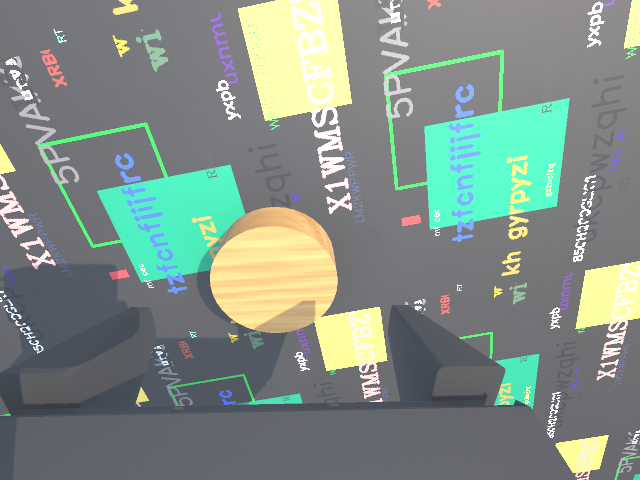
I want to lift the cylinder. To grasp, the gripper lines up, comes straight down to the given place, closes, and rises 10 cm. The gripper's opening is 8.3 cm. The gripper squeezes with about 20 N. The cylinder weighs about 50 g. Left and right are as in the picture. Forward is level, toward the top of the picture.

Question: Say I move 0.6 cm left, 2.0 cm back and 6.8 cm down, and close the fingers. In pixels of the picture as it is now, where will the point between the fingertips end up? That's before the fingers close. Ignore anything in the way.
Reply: (273, 269)

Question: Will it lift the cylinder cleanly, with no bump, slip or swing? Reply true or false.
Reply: true

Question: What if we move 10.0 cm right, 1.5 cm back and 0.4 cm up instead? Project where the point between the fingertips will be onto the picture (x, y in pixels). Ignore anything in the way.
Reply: (542, 350)

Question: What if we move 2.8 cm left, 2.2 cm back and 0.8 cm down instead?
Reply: (208, 351)

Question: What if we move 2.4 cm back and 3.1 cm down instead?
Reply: (281, 317)

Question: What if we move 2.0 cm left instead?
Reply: (215, 322)

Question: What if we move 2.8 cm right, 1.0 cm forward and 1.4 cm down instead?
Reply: (349, 274)

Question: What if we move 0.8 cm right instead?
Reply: (296, 320)

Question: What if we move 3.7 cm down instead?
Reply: (279, 266)

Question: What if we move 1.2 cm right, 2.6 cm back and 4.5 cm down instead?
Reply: (306, 302)
